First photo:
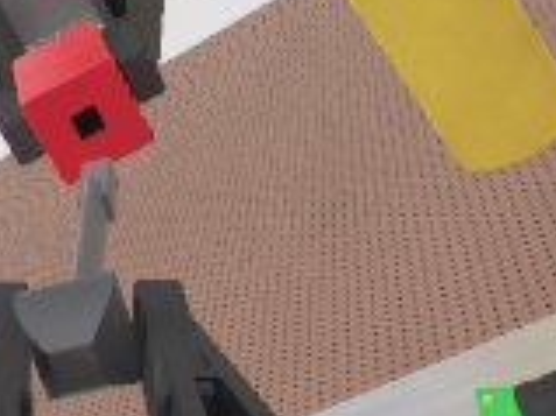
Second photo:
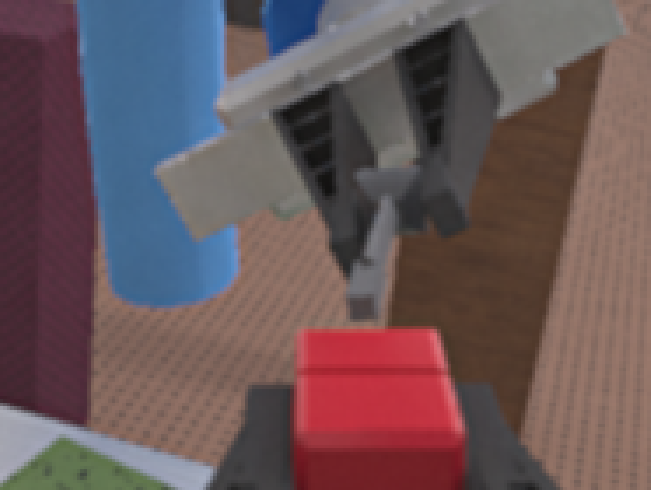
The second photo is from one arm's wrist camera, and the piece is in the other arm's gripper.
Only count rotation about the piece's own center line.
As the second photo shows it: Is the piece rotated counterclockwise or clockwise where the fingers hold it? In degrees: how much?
clockwise, 18 deg

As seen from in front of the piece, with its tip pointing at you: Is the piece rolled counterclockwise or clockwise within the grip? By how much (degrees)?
clockwise, 18 deg

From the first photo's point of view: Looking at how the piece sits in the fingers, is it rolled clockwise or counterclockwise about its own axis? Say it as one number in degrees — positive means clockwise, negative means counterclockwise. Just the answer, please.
-18

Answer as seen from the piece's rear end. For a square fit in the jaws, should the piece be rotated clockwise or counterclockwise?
clockwise
